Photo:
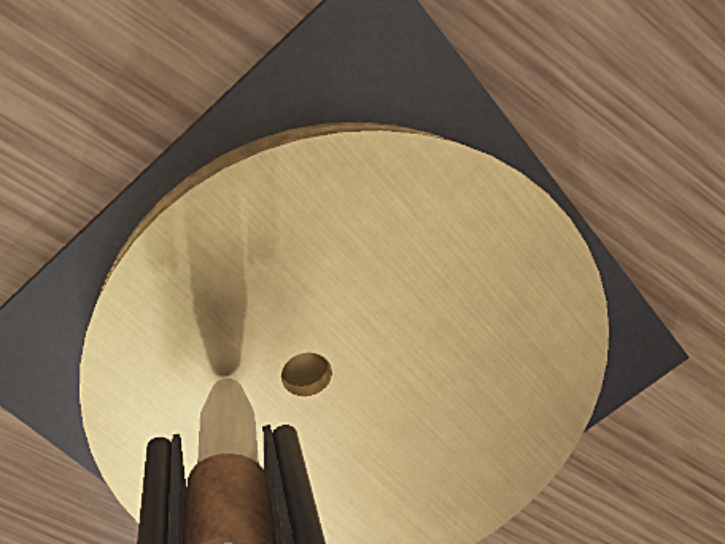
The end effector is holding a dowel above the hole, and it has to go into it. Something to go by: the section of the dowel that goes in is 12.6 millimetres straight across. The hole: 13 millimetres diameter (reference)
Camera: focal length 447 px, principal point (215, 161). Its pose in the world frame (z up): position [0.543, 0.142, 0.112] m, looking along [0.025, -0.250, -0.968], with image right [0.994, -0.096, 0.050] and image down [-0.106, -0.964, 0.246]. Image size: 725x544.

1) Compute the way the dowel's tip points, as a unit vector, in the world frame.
[0.07, 0.07, -1.00]
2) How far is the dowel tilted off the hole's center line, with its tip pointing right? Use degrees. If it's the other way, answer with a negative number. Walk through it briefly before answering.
Tip at (227, 390)
30 mm back along its center line: (228, 524)
If it were straight, that would be at (239, 515)
The difference has a component of 13.4 px left
At about 5.58 px/mm, that's 13.4 / 5.58 = 2.4 mm
Its tail end leans asin(2.4 / 30) = 5° that way, so its tip points right
So: 5
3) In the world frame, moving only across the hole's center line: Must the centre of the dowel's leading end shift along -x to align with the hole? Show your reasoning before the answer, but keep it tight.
Move right ≈ 20.0 mm, along [0.99, 0.12, 0.00]
Move farther from the camera ≈ 3.0 mm, along [0.12, -0.99, 0.00]
x: 20.0 × 0.99 + 3.0 × 0.12 = 20.2 mm
So: No
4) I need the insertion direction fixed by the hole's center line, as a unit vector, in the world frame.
[0.00, 0.00, -1.00]
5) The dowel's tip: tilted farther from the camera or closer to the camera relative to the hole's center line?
Closer
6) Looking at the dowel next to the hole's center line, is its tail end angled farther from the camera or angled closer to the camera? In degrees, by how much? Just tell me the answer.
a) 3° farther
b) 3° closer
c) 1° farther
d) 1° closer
a
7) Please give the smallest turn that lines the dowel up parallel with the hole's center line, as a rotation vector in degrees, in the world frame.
[-4, 4, 0]
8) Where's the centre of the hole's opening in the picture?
(306, 374)
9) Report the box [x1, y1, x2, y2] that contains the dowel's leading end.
[211, 378, 242, 403]
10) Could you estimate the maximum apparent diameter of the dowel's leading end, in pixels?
31 px
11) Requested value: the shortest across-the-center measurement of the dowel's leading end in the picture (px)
25 px
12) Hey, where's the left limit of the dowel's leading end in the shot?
(212, 393)
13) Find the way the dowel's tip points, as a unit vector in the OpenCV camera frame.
[0.02, -0.32, 0.95]
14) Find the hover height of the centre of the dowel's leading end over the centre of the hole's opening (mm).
2.8 mm
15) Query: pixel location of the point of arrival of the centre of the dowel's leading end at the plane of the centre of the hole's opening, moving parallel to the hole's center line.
(226, 382)
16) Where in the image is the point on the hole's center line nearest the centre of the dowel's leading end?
(309, 383)
